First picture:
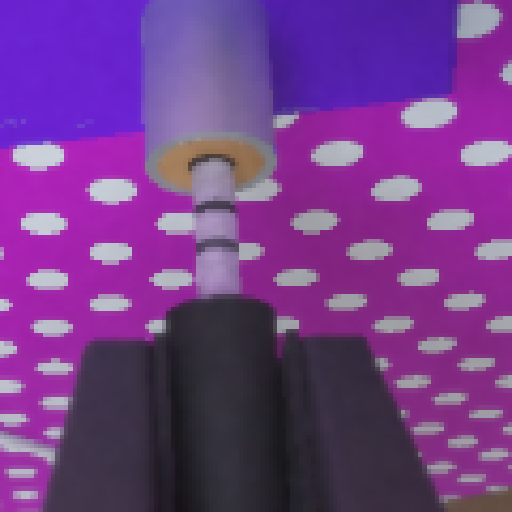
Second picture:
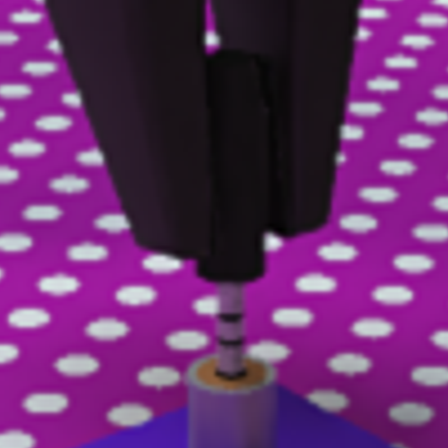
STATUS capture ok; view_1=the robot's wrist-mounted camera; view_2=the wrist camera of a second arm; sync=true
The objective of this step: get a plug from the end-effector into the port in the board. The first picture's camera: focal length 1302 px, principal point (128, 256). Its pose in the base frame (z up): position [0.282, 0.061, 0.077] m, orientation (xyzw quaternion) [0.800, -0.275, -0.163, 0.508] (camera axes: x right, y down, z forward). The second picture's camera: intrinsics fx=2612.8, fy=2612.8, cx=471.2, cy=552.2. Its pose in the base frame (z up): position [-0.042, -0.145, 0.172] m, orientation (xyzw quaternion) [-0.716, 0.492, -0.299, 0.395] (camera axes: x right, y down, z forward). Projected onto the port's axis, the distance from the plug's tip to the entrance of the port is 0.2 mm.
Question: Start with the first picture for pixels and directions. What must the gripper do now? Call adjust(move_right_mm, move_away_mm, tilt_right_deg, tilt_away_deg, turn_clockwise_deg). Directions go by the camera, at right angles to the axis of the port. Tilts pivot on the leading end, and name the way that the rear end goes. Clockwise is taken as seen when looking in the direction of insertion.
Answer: adjust(-0.1, 0.2, 0, 0, 0)
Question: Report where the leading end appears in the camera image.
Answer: (212, 165)
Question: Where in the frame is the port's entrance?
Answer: (211, 165)
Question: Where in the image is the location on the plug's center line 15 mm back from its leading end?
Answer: (221, 328)
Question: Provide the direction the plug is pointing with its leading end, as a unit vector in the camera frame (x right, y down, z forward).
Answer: [-0.02, -0.90, 0.43]
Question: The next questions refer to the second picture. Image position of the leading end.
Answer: (231, 370)
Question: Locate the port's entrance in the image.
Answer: (231, 372)
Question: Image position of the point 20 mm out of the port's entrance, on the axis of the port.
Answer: (230, 227)
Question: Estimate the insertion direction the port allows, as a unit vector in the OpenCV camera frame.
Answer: [-0.04, 0.86, 0.51]
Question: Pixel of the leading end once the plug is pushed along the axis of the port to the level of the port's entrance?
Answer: (231, 371)
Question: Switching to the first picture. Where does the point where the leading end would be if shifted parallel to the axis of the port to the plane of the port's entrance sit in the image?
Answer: (212, 163)
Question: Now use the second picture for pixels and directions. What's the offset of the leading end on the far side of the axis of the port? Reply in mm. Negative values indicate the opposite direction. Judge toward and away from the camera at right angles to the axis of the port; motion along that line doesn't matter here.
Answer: 0
